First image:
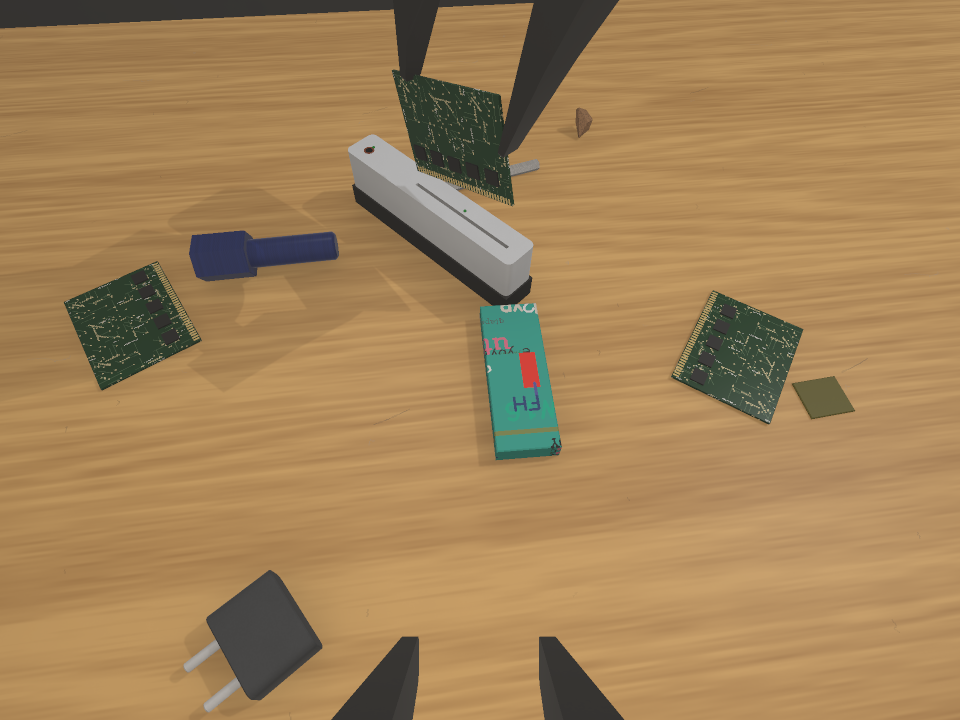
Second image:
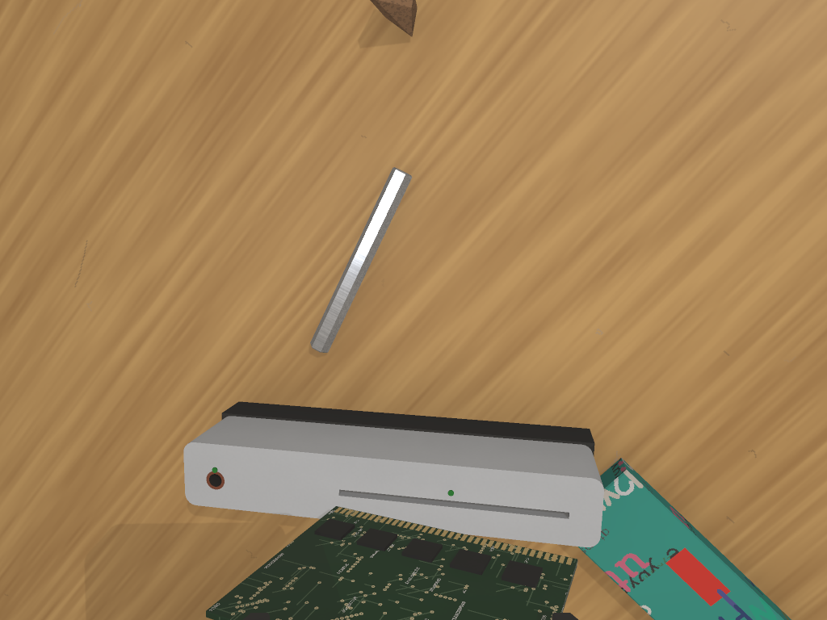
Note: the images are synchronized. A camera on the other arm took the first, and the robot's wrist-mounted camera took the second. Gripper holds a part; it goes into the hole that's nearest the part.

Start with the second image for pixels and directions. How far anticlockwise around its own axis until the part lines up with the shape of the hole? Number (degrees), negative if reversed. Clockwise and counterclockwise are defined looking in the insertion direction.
-1
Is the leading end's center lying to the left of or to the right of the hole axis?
Right
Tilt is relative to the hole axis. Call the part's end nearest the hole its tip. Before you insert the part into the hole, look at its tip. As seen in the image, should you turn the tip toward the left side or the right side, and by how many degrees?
The left side, 14 degrees
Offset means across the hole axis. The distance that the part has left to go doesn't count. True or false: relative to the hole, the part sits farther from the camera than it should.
False
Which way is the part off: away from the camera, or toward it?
toward
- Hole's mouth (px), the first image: (460, 214)
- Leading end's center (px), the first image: (463, 187)
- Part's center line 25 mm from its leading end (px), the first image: (454, 146)
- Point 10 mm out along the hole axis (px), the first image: (460, 201)
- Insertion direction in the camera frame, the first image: [-0.02, 0.53, 0.85]
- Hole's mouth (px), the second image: (450, 503)
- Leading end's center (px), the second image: (447, 532)
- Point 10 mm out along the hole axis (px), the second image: (447, 518)
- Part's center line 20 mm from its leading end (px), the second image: (420, 566)
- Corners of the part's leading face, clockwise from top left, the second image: (340, 506), (571, 557), (571, 562), (340, 511)
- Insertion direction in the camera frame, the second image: [0.16, -0.15, 0.97]
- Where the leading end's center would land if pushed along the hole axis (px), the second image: (453, 500)
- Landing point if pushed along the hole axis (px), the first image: (463, 214)
